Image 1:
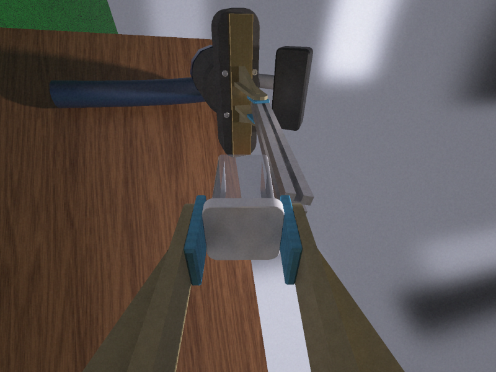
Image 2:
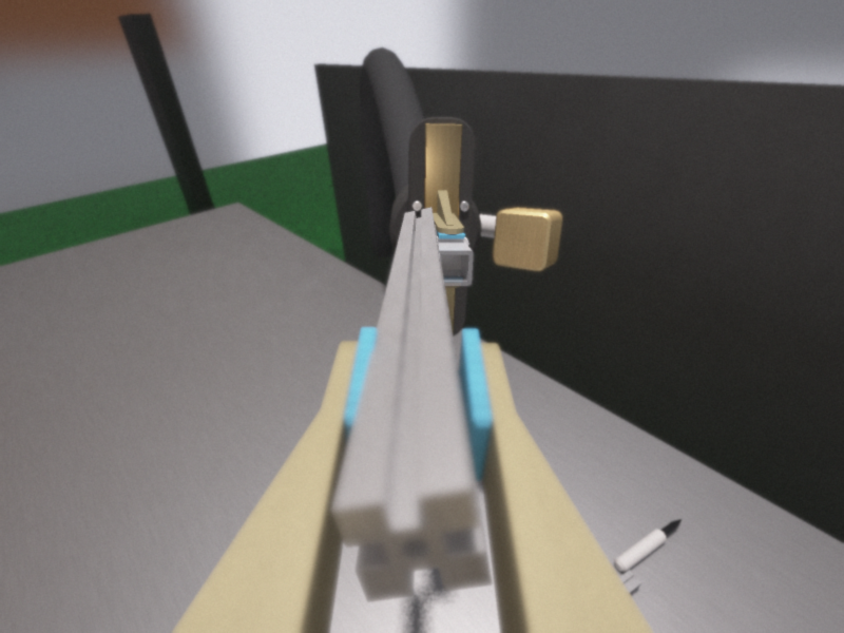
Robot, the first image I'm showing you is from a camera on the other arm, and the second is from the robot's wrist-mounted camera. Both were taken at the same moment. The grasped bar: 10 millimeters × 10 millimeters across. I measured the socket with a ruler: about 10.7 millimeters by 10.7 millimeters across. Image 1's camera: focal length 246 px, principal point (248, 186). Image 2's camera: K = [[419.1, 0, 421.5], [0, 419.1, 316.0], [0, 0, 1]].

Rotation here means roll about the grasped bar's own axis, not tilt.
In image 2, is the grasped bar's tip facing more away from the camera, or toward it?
away

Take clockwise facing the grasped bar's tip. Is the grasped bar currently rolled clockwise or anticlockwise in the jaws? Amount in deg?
13° clockwise

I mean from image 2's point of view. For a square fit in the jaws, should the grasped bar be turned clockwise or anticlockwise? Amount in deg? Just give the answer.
13° clockwise
